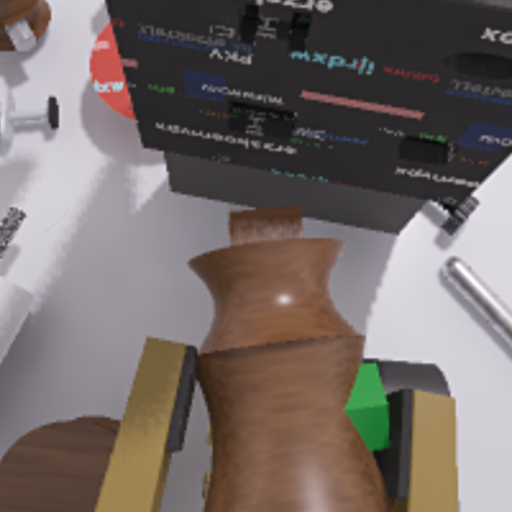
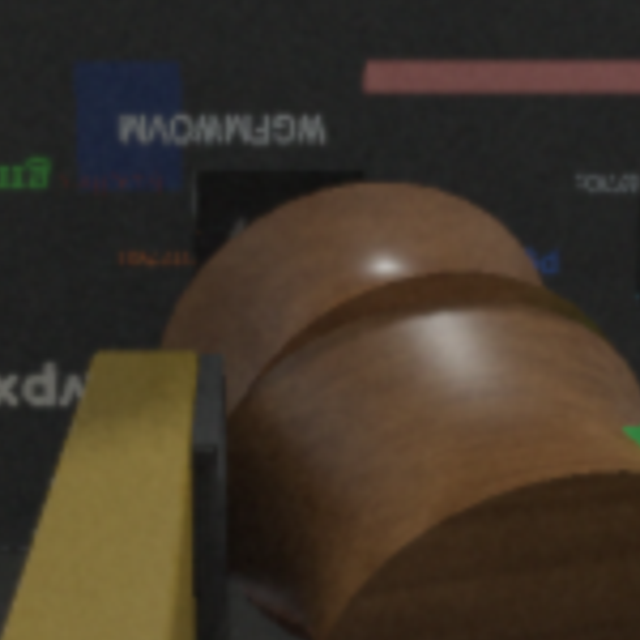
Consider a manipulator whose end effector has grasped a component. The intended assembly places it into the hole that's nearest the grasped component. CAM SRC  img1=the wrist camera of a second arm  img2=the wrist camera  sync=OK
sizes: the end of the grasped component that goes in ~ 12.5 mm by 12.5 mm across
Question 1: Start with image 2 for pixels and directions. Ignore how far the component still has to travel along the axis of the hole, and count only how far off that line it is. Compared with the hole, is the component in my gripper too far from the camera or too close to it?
It's too close to the camera.

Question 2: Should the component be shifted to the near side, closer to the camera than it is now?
No

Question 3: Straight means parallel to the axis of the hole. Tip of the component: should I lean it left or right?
Right.

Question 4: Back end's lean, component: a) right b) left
a

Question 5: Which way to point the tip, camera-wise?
Away from the camera.

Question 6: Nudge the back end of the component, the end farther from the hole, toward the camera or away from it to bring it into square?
Toward the camera

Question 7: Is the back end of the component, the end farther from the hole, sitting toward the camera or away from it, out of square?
Away from it

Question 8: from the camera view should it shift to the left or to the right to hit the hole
to the left
